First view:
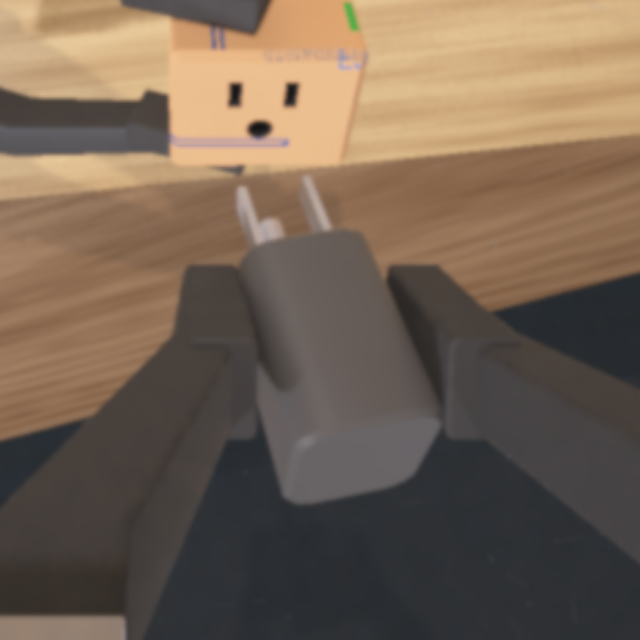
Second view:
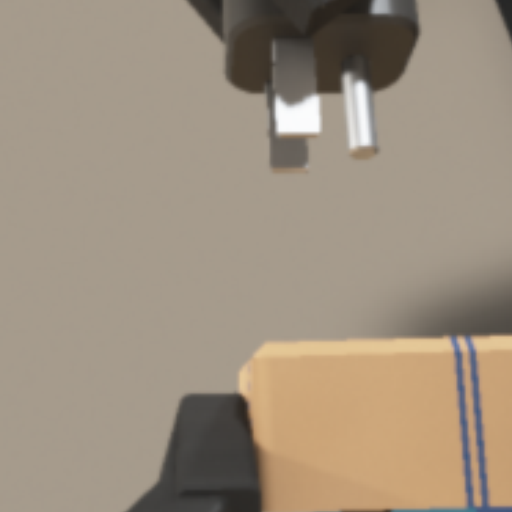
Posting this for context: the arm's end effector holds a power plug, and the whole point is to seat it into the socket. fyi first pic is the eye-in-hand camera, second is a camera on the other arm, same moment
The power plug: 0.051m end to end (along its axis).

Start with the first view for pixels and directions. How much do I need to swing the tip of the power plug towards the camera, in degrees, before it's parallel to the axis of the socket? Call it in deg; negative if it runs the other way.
-2

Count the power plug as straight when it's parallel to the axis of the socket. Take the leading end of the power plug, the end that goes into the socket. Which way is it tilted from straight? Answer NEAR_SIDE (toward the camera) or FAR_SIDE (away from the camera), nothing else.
NEAR_SIDE

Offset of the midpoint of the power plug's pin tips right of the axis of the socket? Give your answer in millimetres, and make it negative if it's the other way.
-0.5

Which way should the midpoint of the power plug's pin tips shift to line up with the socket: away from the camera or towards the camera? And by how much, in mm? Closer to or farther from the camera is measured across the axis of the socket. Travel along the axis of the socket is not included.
Away, 3.2 mm

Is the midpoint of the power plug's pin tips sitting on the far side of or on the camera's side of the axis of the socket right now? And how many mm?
Camera's side, 3.2 mm

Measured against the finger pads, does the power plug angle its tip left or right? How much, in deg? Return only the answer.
Left, 11°

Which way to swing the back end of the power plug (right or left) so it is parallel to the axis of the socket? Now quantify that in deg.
Left, 10°

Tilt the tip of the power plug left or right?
Right
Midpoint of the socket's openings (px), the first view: (261, 111)
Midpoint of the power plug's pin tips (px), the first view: (270, 206)
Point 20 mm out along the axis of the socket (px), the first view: (269, 176)
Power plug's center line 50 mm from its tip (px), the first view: (359, 458)
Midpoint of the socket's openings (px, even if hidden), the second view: (356, 349)
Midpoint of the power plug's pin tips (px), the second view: (326, 154)
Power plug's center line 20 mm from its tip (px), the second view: (318, 46)
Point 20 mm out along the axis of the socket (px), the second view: (348, 221)
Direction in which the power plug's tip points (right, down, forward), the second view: [0.02, 0.93, -0.37]
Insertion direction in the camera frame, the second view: [0.03, 0.98, -0.19]
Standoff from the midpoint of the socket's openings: 30.6 mm
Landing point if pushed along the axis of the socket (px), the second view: (337, 350)
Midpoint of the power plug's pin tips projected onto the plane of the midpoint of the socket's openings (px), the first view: (258, 101)

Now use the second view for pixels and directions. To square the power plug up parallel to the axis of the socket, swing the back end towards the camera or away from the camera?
Towards

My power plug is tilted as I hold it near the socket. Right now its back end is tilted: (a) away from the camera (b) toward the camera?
a
